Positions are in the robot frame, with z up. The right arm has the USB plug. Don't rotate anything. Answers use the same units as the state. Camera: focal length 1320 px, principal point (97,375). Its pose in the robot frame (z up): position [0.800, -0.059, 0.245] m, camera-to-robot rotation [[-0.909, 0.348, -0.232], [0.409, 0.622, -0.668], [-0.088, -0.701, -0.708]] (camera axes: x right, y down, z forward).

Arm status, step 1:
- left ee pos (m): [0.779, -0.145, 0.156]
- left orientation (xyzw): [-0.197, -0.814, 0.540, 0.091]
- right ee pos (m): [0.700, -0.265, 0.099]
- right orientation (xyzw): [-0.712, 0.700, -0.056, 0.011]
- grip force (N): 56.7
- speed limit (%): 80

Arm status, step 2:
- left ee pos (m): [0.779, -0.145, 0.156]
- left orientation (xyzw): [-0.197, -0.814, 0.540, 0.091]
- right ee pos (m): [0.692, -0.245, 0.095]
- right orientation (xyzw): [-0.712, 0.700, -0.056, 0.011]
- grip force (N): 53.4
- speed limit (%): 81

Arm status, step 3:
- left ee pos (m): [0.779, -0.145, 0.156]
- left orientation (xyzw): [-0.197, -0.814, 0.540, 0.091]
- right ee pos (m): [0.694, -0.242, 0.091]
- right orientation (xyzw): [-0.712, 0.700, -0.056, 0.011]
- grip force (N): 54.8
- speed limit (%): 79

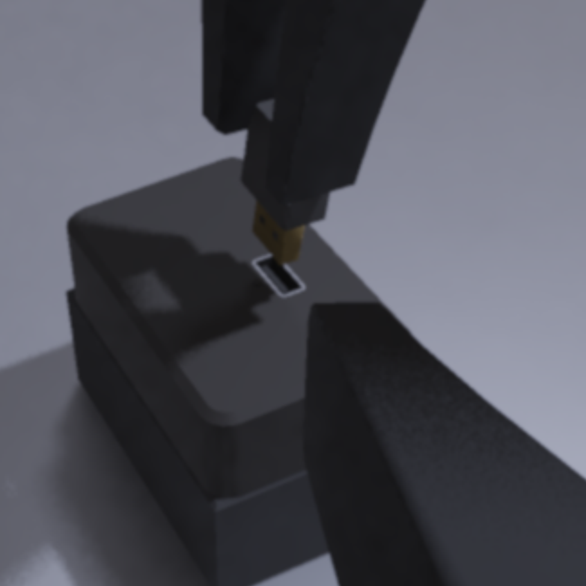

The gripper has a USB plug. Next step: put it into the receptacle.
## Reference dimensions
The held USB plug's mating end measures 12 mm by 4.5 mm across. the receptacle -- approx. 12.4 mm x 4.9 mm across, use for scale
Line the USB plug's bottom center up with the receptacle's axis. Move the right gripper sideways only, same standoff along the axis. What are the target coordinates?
[0.693, -0.243, 0.091]

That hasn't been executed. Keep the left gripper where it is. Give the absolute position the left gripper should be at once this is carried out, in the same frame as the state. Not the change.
[0.779, -0.145, 0.156]
